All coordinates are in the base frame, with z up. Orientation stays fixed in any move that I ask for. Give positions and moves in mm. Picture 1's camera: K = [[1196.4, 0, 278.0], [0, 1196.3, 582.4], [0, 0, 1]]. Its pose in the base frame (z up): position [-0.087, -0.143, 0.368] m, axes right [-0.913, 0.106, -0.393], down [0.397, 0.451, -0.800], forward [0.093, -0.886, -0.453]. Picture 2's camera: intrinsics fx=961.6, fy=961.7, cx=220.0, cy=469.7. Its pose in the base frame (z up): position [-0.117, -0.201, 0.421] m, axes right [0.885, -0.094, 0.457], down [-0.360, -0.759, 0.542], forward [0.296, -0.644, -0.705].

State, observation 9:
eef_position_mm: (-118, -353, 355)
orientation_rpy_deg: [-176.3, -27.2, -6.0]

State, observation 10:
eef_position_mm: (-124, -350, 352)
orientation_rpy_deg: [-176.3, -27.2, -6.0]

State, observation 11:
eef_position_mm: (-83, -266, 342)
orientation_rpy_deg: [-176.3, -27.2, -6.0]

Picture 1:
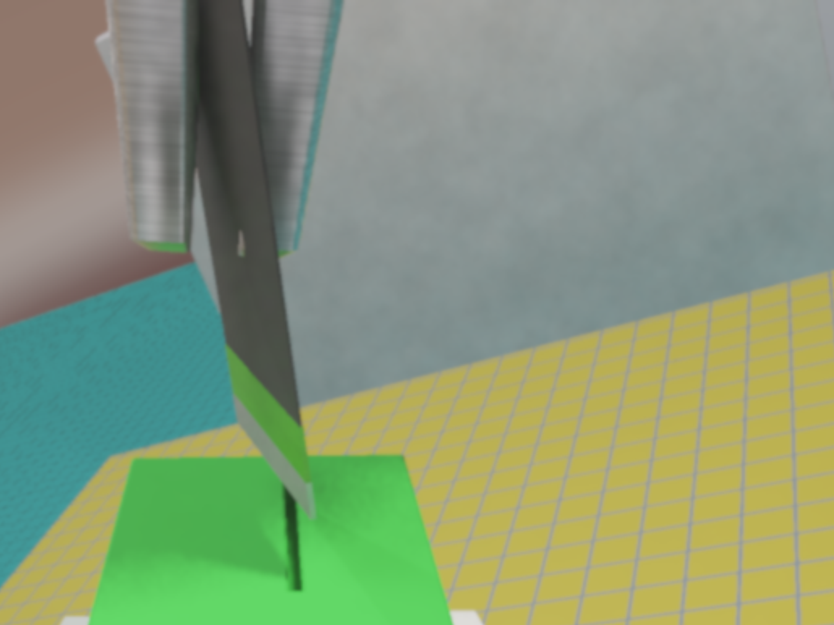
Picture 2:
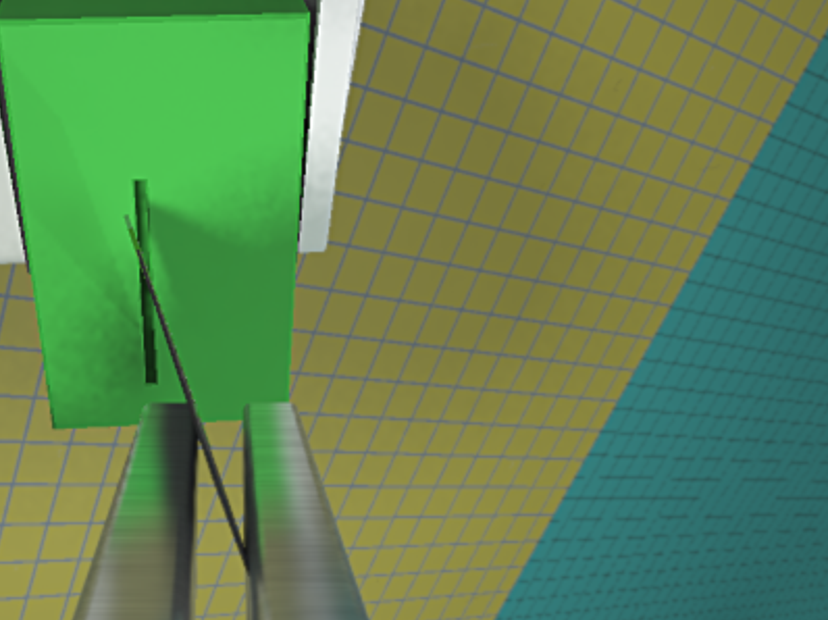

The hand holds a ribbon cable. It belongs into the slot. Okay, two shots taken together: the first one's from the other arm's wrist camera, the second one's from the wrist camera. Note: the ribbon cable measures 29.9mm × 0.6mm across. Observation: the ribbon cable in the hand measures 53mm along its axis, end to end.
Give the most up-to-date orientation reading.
[-176.3, -27.2, -6.0]
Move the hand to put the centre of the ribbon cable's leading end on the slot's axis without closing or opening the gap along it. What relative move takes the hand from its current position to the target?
(-2, 0, -1)
